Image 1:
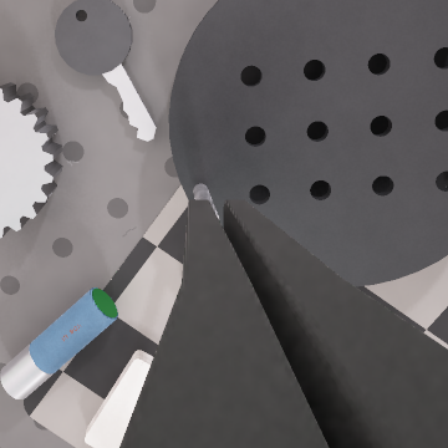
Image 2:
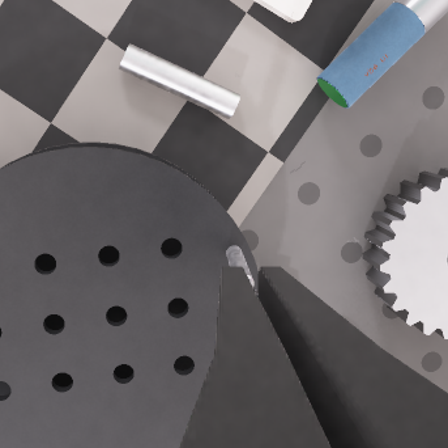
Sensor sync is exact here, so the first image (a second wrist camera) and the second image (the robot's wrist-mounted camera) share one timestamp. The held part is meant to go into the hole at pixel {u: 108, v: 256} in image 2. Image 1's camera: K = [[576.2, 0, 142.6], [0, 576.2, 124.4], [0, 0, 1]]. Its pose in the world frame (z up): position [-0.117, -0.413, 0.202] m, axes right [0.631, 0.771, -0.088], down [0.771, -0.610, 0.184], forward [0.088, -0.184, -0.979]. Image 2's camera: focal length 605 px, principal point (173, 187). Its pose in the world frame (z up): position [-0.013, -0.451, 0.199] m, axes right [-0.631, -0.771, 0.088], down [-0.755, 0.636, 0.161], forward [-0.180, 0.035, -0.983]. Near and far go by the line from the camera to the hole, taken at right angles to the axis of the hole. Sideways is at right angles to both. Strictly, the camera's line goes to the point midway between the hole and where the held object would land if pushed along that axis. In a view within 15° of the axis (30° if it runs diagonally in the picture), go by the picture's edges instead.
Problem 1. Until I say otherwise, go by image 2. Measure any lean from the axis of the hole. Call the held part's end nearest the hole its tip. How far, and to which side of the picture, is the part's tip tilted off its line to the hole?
5° to the right
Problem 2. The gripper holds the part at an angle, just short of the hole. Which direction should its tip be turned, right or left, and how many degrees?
Left, 5 degrees
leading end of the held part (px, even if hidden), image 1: (200, 190)
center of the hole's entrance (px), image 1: (320, 190)
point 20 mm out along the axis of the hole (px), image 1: (335, 210)
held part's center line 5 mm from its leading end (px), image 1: (202, 195)
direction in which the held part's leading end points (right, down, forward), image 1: [0.00, -0.17, 0.98]
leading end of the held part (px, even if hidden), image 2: (233, 252)
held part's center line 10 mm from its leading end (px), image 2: (237, 262)
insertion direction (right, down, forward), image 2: [-0.09, -0.16, 0.98]
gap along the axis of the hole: 2 mm
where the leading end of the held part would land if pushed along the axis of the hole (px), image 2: (233, 251)
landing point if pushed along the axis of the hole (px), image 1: (200, 189)
